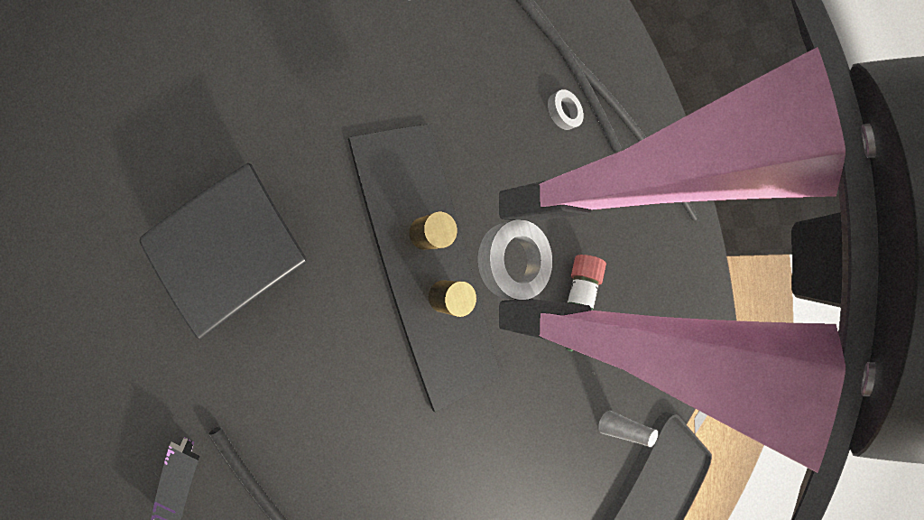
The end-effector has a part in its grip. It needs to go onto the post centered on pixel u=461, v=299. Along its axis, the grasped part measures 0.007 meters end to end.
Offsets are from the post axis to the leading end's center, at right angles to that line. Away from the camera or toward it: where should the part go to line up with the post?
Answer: Away from it

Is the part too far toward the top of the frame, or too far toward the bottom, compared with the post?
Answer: Too far toward the top
